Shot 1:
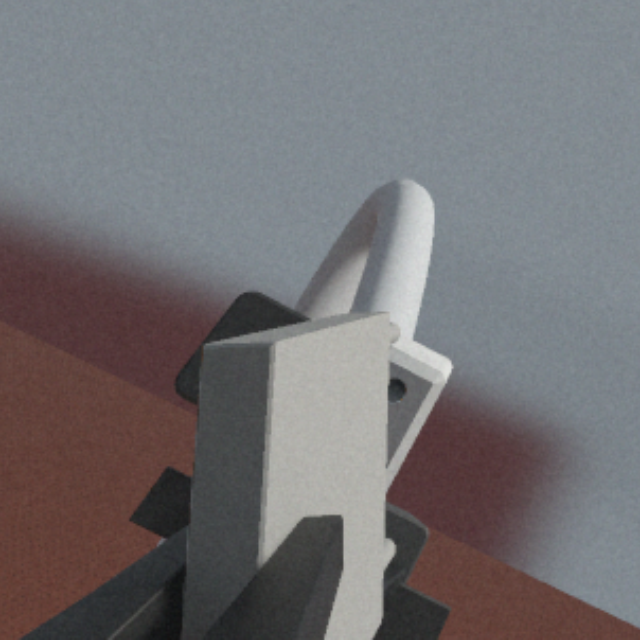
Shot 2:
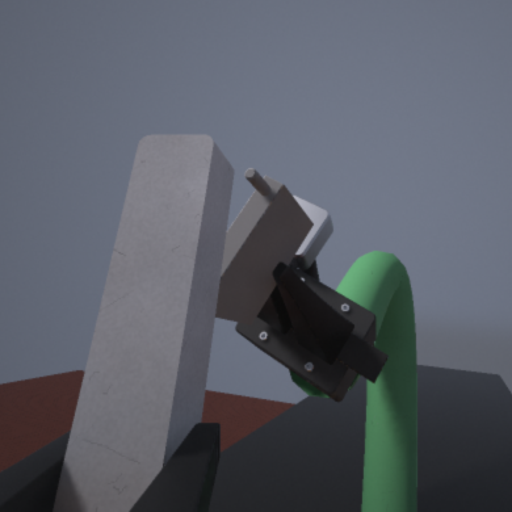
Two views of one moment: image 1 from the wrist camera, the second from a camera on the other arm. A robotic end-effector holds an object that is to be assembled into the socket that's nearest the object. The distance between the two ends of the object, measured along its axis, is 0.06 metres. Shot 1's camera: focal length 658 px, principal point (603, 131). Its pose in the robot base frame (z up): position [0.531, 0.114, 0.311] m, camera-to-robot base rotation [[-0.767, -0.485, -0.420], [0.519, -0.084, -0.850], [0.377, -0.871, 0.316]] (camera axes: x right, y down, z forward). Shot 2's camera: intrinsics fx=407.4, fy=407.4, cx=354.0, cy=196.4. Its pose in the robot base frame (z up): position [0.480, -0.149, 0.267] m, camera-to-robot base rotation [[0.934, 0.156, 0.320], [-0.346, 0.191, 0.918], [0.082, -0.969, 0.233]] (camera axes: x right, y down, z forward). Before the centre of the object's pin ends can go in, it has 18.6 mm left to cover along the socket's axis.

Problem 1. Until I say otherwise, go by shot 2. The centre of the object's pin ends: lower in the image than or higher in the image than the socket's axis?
Higher
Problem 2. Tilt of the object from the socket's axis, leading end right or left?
Left
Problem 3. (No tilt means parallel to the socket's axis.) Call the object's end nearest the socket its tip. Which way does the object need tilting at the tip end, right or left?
Right
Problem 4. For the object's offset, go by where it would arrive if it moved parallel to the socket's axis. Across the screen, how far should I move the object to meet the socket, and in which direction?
4 mm to the right
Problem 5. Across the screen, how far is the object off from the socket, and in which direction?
4 mm to the left
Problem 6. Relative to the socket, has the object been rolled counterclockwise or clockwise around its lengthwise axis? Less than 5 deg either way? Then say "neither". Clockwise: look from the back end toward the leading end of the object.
Counterclockwise
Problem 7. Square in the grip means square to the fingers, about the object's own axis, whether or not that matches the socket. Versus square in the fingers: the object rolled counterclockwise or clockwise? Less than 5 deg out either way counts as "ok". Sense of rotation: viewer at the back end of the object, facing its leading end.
ok
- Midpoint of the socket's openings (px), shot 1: (346, 475)
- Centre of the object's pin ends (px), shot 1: (388, 437)
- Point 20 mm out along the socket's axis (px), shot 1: (318, 514)
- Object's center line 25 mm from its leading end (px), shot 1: (341, 479)
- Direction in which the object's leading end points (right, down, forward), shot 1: [-0.03, 0.19, 0.98]
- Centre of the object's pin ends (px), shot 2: (212, 226)
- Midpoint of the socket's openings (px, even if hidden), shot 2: (193, 270)
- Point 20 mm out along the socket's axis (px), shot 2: (221, 284)
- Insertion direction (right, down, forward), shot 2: [-0.03, -0.37, -0.93]
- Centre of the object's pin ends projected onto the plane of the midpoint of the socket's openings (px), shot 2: (186, 204)
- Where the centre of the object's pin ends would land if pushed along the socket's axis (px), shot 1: (404, 411)
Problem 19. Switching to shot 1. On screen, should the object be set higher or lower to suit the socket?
lower
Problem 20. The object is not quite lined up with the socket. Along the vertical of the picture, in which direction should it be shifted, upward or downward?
Downward
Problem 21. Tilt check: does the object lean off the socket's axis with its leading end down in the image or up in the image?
Down
